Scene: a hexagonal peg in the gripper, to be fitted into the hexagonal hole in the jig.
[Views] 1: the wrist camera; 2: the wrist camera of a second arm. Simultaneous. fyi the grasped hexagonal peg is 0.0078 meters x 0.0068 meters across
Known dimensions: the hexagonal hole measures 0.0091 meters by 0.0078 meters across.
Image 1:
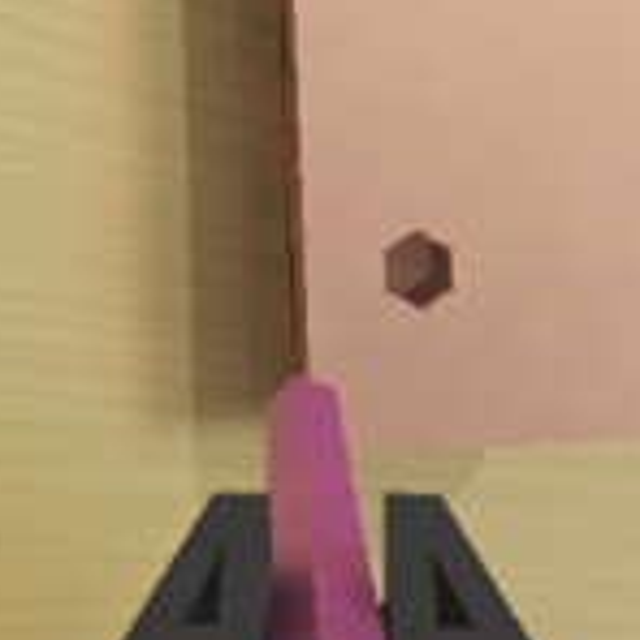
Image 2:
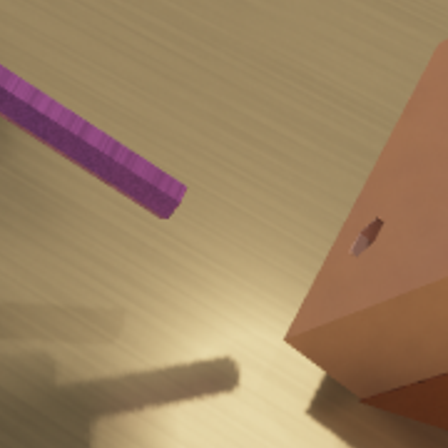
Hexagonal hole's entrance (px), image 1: (418, 270)
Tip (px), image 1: (305, 416)
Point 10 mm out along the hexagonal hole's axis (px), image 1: (432, 280)
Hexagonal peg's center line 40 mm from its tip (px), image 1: (321, 573)
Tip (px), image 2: (175, 203)
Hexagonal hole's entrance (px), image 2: (366, 236)
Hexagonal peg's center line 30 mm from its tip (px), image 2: (27, 108)
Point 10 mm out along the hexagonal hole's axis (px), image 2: (324, 203)
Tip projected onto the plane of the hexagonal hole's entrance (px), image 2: (298, 298)
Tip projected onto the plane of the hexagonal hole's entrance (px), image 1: (284, 363)
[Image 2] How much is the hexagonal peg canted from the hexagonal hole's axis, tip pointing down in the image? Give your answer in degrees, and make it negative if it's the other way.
-4
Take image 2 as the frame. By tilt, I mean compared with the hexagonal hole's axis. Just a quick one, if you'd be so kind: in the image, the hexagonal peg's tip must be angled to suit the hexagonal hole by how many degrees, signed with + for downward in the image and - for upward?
+4°
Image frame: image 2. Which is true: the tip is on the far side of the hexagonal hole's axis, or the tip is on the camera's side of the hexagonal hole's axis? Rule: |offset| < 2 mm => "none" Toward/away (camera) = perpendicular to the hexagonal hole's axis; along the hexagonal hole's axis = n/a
Far side
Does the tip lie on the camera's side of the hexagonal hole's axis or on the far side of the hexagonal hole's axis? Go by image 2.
Far side
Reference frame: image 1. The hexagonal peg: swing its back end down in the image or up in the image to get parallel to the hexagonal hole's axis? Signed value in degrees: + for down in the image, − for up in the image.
-3
